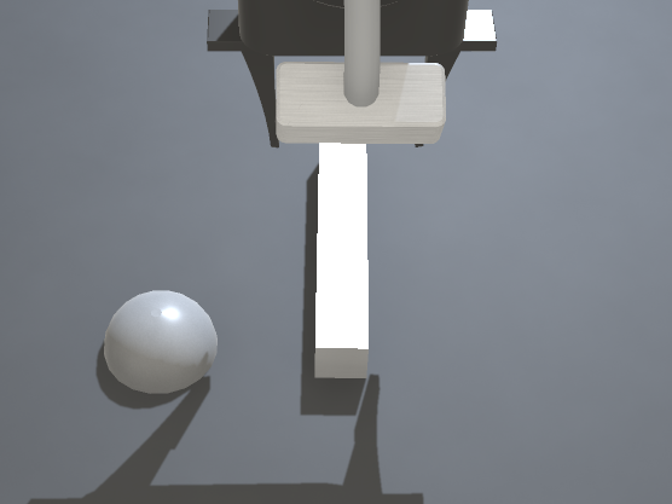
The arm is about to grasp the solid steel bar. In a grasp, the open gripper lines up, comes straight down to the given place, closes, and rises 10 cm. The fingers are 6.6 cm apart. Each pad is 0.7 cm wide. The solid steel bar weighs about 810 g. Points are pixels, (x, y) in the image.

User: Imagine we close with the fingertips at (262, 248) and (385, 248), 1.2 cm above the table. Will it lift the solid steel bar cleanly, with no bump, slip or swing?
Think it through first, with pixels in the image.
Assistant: Way in: clear.
The fingers overlap it by 1.4 cm from their tips.
Width at the pads: 2.6 cm
Once gripped, the pads press on it head-on.
Weight: about 810 g
Center of mass: (341, 247), 0.1 cm horizontally from the middle of where it's gripped
The pads can hold that.
Answer: Yes.
